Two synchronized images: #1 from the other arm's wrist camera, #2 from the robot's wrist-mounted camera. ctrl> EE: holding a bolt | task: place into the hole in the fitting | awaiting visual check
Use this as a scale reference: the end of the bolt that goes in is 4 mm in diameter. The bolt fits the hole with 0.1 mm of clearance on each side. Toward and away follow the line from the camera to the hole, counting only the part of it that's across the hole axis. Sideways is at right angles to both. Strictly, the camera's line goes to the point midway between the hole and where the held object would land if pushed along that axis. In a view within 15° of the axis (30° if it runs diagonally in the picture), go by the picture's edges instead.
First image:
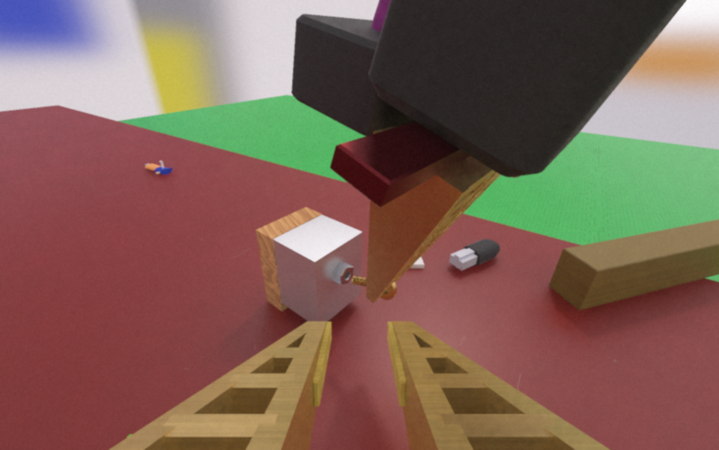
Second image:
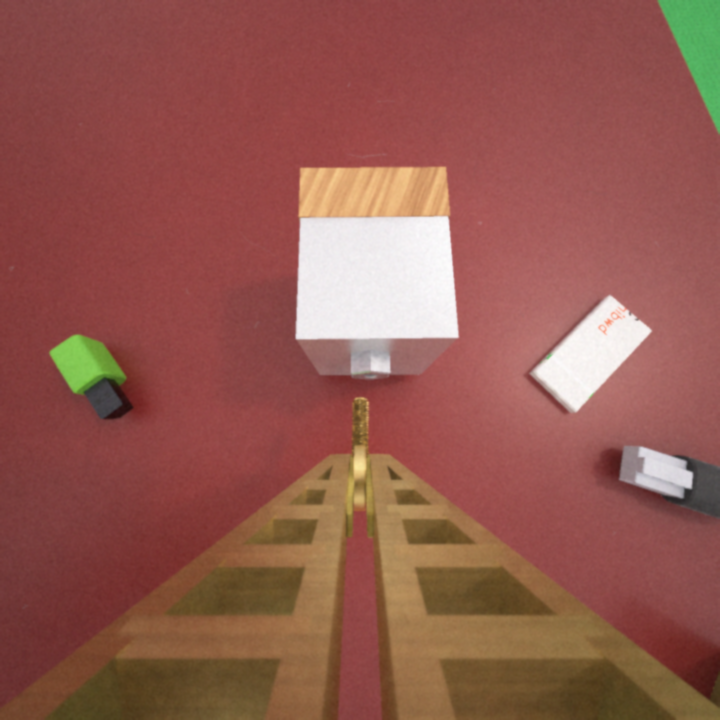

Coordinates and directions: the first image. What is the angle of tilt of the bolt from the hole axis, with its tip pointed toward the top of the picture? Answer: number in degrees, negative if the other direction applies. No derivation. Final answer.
-12
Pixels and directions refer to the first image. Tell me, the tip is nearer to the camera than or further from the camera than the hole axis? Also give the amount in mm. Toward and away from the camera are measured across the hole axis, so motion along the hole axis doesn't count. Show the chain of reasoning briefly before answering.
The first image: tip at x=354, y=280, hole at x=347, y=275
The second image: tip at x=360, y=400, hole at x=370, y=376
Let g be the gap along the axis, d the offset away from the first image's camera, and s the offset downward in the first image
s ≈ 0.3 mm
In the first image it looks 3.9 mm out along the axis: 0.86 g + 0.51 d = 3.9
In the second image it looks -2.6 mm across the axis (right is positive): 0.66 d - 0.75 s = -2.6
Solving: g = 6.7 mm, d = -3.6 mm
So: nearer, 3.6 mm
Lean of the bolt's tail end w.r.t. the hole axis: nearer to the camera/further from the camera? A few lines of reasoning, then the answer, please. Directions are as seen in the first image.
If it were straight, the bolt would be seen about 61° from end-on
It's seen about 47° from end-on
Its tail end leans 61 - 47 = 14° nearer to the camera, so its tip points further from the camera
So: nearer
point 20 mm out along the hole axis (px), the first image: x=379, y=292
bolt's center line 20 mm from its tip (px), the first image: x=386, y=286
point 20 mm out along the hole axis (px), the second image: x=371, y=456
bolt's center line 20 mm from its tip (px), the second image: x=359, y=485
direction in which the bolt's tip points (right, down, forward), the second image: [0.01, -0.84, 0.54]
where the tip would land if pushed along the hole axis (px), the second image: x=360, y=374
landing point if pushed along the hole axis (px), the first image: x=344, y=274
